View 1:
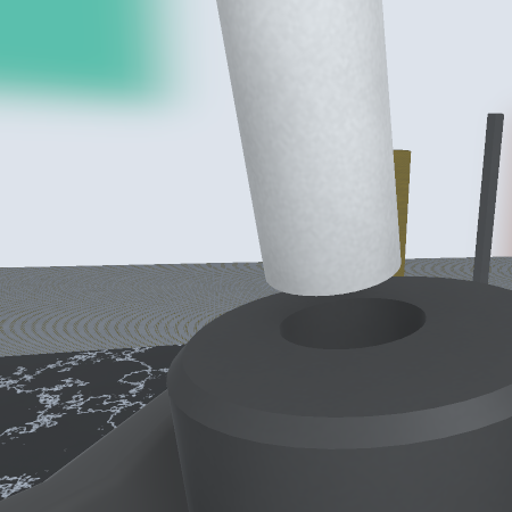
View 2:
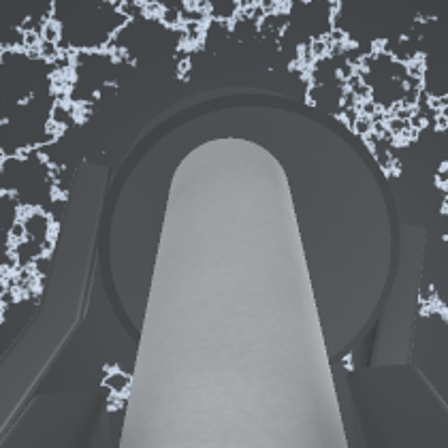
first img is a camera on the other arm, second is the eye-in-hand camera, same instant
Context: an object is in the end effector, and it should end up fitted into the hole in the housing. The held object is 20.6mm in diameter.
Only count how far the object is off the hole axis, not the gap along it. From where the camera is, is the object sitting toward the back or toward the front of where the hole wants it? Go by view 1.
back

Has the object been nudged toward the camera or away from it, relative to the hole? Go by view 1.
Away from it

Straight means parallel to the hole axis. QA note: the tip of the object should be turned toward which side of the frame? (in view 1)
Left
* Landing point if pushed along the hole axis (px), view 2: [228, 191]
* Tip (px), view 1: [334, 266]
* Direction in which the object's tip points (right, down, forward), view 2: [-0.06, -0.26, 0.96]
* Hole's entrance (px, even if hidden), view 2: [236, 231]
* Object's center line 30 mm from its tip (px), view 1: [308, 57]
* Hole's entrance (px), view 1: [353, 320]
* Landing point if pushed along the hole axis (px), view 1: [337, 306]
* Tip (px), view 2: [229, 196]

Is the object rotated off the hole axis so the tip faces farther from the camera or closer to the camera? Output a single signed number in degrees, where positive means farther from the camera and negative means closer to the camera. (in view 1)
8
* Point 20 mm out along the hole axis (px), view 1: [342, 181]
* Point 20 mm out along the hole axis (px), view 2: [243, 252]
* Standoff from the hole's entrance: 6 mm
